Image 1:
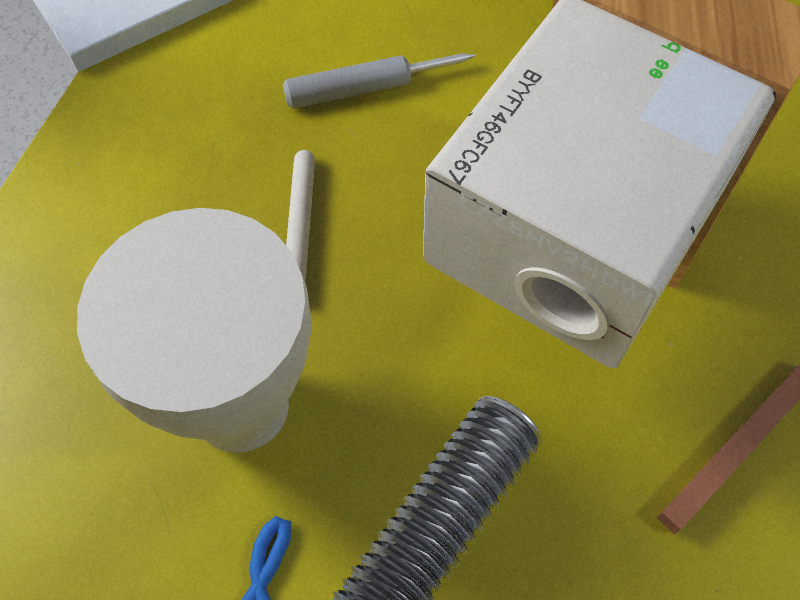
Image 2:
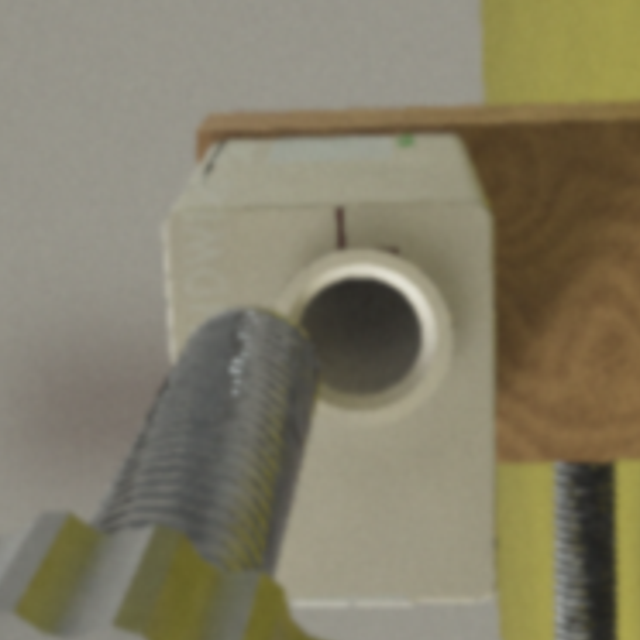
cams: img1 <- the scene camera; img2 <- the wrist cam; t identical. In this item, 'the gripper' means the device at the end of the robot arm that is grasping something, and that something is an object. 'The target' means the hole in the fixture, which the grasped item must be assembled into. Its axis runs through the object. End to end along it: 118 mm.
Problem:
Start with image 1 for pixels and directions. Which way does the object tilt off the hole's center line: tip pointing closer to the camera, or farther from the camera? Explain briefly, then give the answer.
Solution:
If it were straight, the object would be seen about 70° from end-on
It's seen about 67° from end-on
Its tail end leans 70 - 67 = 3° closer to the camera, so its tip points farther from the camera
Answer: Farther
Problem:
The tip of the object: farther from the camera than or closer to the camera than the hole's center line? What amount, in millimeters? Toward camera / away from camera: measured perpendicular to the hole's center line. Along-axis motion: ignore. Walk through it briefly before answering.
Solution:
Image 1: tip at [510, 420], hole at [559, 306]
Image 2: tip at [251, 372], hole at [360, 339]
Let g be the gap along the axis, d the offset away from image 1's camera, and s the offset to the right in image 1
s ≈ 5.6 mm
In image 1 it looks 30.7 mm out along the axis: 0.89 g + 0.46 d - 0.01 s = 30.7
In image 2 it looks -14.8 mm across the axis (right is positive): 1.0 d + 0.06 s = -14.8
Solving: g = 42.4 mm, d = -15.1 mm
Answer: Closer, 15.1 mm
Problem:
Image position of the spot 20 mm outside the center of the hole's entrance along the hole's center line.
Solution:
[524, 359]
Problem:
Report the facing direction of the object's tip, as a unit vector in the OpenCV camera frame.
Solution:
[0.59, -0.69, 0.41]
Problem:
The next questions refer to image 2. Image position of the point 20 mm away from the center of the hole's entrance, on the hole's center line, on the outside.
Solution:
[359, 373]
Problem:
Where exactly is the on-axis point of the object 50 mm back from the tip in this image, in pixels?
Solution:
[193, 522]
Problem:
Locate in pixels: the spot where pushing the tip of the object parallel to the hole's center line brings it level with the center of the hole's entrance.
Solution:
[268, 298]
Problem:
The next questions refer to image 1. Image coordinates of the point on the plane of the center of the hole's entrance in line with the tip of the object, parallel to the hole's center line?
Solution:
[591, 295]
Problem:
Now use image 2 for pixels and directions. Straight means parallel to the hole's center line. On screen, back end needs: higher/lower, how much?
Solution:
Higher, 3°
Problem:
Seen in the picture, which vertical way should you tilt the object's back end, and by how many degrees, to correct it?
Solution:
Up, 3°
